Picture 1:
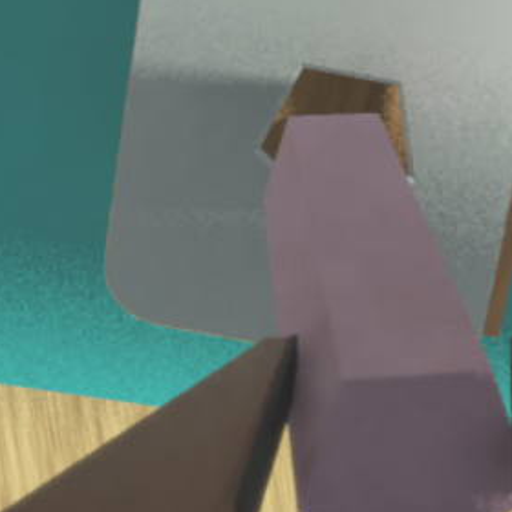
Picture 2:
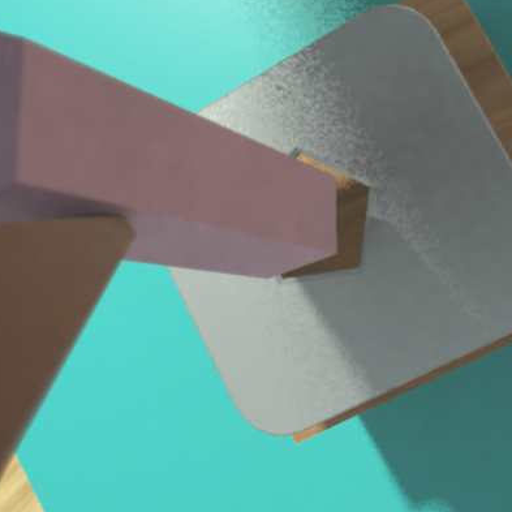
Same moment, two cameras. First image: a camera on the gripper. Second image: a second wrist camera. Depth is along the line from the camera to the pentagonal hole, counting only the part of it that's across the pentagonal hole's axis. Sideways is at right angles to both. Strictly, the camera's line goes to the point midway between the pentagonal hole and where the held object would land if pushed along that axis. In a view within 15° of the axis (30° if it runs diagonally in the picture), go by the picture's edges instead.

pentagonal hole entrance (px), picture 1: [338, 140]
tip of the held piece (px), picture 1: [334, 173]
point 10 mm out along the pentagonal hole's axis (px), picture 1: [332, 156]
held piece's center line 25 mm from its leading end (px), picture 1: [349, 227]
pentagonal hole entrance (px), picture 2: [309, 219]
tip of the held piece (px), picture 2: [286, 216]
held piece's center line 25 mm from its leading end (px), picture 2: [228, 199]
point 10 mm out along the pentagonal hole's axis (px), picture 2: [296, 222]
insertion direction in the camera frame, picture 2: [0.32, 0.01, 0.95]
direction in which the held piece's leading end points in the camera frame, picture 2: [0.41, 0.17, 0.90]
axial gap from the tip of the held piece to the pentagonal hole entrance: 16.7 mm
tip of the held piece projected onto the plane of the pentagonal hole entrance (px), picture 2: [309, 212]
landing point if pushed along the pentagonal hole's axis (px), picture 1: [344, 145]

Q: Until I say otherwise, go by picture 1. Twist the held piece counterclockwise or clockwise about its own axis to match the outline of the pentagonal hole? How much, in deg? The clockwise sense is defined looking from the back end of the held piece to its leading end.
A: 10° clockwise

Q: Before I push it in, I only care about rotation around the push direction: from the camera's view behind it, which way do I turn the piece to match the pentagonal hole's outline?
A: Clockwise

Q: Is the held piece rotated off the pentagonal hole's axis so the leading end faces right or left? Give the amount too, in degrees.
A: 10° left

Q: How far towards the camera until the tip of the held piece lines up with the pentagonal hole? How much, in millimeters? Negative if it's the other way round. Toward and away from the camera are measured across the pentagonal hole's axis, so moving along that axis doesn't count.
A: 0.5

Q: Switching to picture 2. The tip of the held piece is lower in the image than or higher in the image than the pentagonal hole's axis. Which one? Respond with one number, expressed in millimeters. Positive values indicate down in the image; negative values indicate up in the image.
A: -1.4

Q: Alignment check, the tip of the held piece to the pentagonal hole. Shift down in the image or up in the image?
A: down
